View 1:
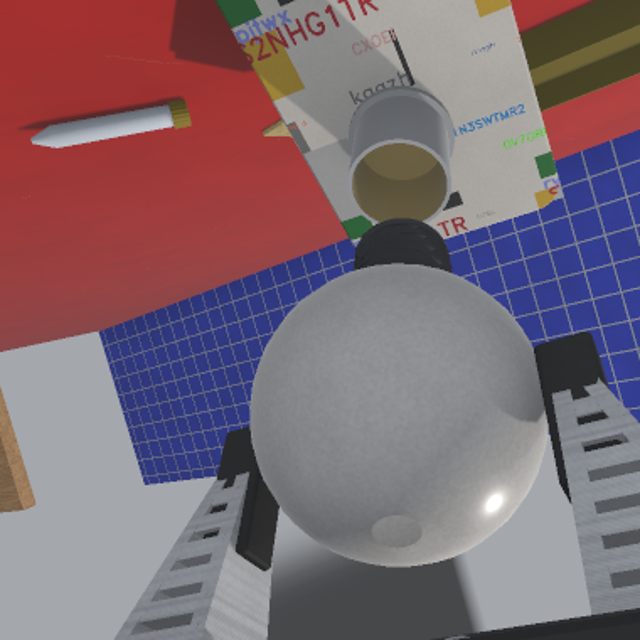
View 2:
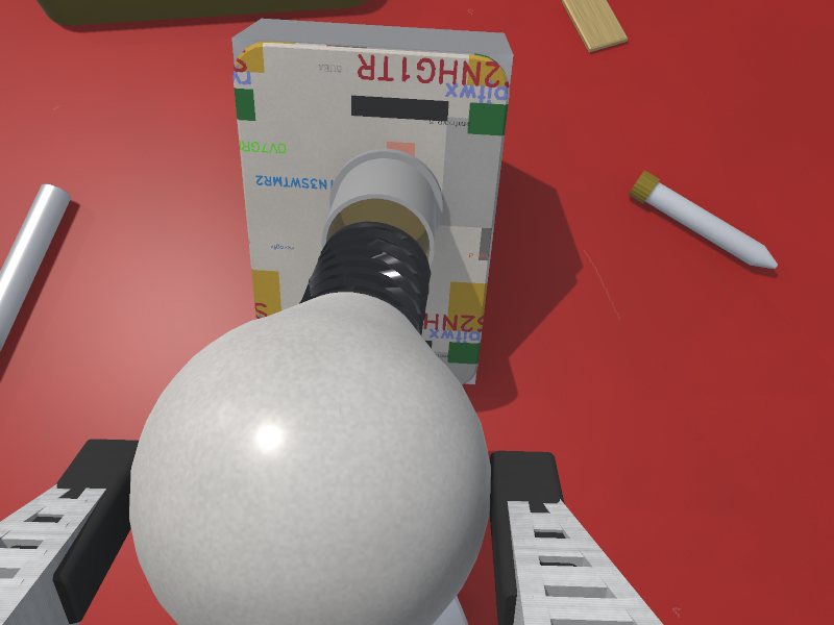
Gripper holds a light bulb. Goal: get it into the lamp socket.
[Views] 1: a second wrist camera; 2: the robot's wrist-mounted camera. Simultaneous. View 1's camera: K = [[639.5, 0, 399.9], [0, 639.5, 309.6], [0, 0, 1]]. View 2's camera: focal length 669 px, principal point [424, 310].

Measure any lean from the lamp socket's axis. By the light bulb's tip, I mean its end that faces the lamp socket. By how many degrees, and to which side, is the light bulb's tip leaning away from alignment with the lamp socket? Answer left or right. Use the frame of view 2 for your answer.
2 degrees, right

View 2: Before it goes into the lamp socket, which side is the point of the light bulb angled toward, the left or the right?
It's angled toward the right.

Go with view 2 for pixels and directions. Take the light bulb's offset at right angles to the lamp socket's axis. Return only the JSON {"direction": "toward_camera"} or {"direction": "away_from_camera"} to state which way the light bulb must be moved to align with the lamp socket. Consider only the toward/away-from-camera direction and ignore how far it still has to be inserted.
{"direction": "away_from_camera"}

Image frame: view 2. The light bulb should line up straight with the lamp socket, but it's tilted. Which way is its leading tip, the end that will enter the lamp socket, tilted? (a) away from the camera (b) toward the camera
b

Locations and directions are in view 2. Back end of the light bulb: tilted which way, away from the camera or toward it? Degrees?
Away from the camera, 9°
